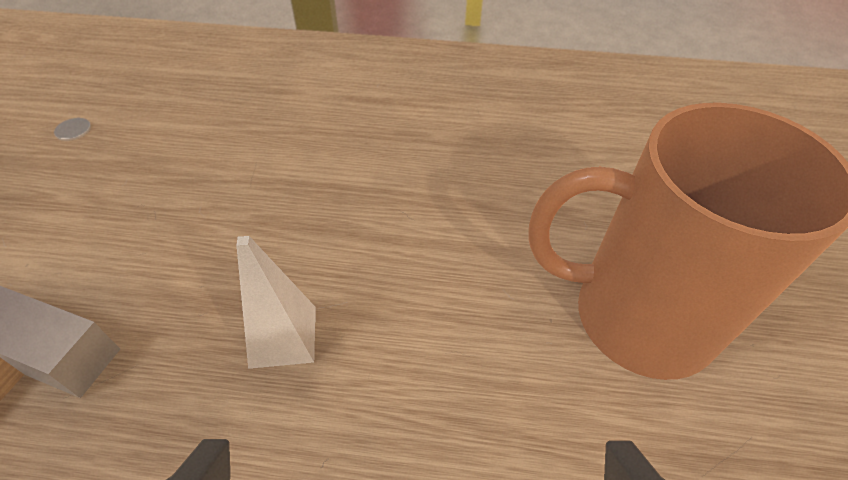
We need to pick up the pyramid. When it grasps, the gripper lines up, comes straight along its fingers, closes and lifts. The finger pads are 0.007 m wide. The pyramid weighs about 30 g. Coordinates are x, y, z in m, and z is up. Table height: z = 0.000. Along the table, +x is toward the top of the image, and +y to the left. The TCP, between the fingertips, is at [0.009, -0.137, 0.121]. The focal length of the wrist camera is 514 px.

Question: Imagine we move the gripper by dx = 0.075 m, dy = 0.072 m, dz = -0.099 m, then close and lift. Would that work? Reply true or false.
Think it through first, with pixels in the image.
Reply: Open fingertips: [174, 352] and [355, 353]
Their height above the table: 0.021 m
Way in: clear.
Between the pads: nothing. They close 0.005 m short of it.
Answer: false

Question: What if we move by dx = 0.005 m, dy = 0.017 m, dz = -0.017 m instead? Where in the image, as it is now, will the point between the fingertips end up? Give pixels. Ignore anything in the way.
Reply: [352, 458]

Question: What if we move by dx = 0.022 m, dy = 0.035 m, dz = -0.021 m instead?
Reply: [295, 400]

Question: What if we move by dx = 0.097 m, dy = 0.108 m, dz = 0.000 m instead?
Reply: [102, 160]

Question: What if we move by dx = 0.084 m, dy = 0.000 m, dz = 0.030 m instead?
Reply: [420, 115]

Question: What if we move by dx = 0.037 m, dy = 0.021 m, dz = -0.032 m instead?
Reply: [352, 367]
